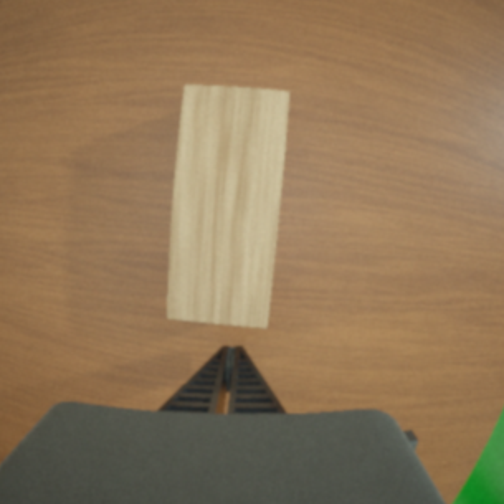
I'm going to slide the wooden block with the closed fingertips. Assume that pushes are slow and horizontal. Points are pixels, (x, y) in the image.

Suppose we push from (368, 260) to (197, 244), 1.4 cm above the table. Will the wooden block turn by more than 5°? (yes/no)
yes

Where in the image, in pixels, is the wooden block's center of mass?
(228, 205)

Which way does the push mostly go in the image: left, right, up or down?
left
